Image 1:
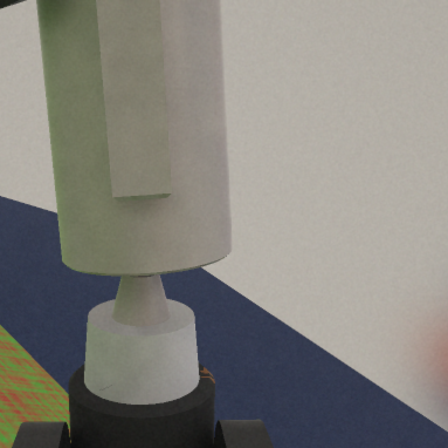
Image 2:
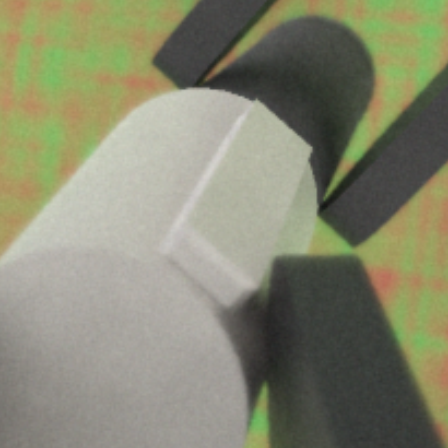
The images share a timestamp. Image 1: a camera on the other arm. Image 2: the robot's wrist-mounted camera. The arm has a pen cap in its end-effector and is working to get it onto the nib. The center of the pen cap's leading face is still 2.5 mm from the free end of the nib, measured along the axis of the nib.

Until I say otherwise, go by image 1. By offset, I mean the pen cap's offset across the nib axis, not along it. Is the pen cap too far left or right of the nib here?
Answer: right
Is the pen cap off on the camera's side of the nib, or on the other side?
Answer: the camera's side
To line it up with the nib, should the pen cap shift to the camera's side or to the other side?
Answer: the other side
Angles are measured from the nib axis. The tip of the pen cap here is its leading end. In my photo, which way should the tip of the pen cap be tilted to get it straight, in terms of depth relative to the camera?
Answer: Away from the camera
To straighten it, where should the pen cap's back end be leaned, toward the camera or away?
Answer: It should be leaned toward the camera.
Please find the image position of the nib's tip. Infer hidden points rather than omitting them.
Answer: [140, 271]
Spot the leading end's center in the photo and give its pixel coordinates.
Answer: [147, 254]
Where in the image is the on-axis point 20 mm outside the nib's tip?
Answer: [139, 84]
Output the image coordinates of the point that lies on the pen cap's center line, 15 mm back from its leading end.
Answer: [137, 110]
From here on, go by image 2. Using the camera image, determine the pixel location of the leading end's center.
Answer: [204, 197]
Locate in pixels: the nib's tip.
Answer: [202, 213]
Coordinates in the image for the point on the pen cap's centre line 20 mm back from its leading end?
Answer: [154, 285]
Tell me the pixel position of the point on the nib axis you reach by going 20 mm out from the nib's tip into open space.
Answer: [153, 273]
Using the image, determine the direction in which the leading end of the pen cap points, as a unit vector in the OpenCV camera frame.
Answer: [0.22, -0.18, 0.96]
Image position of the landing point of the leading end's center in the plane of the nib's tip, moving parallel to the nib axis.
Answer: [209, 191]
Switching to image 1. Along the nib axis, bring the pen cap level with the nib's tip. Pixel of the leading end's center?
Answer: [147, 276]
